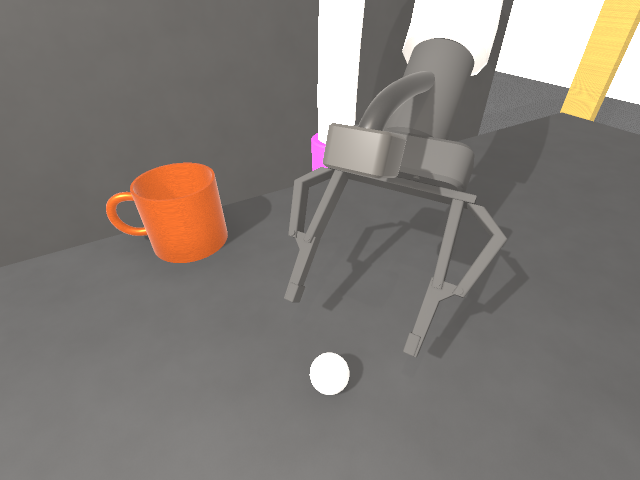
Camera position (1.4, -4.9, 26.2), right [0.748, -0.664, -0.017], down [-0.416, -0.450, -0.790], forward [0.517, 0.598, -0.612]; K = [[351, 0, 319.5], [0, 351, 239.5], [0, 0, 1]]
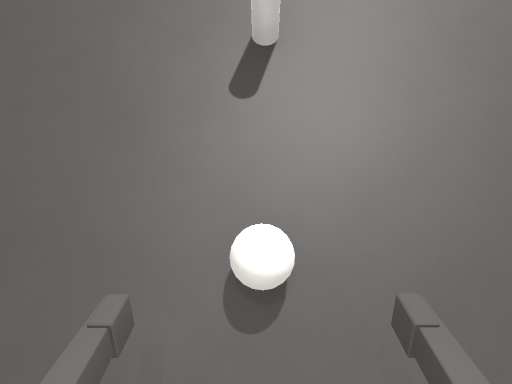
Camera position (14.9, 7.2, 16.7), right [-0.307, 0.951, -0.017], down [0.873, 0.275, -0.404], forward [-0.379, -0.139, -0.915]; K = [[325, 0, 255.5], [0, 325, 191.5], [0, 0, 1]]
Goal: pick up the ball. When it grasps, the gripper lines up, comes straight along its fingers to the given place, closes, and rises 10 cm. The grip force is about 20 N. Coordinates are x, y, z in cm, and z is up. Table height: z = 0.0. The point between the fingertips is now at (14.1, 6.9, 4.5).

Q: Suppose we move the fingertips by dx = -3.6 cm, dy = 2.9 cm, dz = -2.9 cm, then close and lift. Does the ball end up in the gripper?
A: No.

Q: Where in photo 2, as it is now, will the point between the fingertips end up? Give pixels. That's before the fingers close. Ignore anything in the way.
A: (345, 256)

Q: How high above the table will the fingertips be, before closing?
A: 1.7 cm

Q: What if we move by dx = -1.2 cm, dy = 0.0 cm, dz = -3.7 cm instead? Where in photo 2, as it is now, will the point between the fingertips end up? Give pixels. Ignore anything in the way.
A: (269, 289)

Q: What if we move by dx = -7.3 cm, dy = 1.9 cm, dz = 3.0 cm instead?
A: (376, 107)

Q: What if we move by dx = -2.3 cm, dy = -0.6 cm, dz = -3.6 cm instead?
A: (264, 263)
